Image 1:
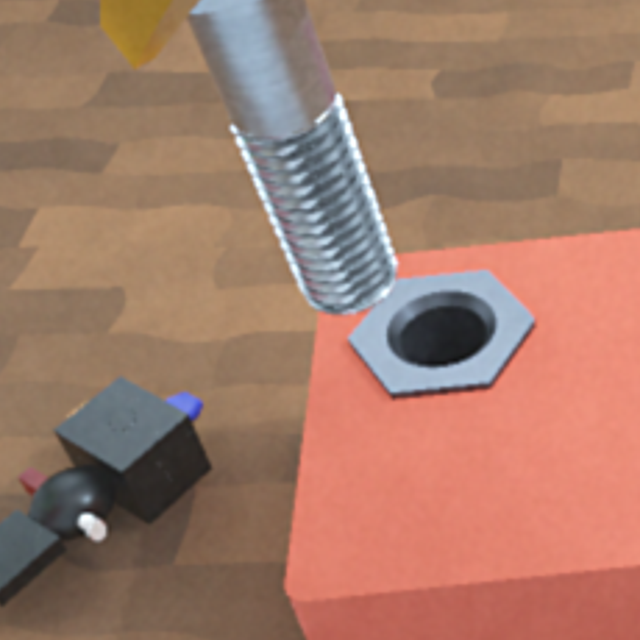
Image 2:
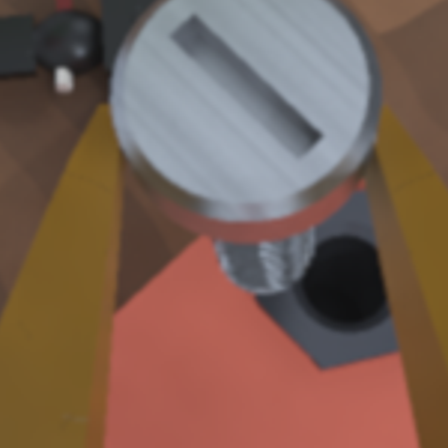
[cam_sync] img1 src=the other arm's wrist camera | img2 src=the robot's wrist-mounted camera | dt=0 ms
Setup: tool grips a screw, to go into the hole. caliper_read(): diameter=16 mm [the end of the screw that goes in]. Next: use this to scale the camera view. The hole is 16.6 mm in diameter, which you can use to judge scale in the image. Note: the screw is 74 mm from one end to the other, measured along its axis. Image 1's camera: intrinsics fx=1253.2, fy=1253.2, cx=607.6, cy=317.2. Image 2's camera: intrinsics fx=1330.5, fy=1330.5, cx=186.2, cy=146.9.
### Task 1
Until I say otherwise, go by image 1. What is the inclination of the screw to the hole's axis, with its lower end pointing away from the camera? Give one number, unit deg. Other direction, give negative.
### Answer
2.9
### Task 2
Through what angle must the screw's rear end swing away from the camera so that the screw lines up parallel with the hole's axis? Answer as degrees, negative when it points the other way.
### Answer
2.9
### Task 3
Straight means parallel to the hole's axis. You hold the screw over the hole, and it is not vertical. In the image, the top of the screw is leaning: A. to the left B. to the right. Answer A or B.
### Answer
A
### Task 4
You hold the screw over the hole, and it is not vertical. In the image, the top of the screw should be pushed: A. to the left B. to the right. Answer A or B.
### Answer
B
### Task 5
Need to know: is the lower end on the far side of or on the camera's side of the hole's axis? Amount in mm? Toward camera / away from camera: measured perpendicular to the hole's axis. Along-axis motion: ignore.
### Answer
Camera's side, 10.1 mm
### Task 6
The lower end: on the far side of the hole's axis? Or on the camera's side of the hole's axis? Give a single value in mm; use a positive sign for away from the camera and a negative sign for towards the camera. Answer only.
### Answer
-10.1
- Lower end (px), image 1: [351, 283]
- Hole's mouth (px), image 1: [441, 328]
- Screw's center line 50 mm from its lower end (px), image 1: [254, 27]
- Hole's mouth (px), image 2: [347, 276]
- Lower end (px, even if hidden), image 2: [263, 247]
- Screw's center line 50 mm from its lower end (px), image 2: [252, 152]
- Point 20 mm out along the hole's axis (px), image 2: [361, 249]
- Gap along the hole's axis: 24.0 mm
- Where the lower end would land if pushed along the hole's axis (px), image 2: [256, 280]
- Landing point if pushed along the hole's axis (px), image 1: [379, 383]
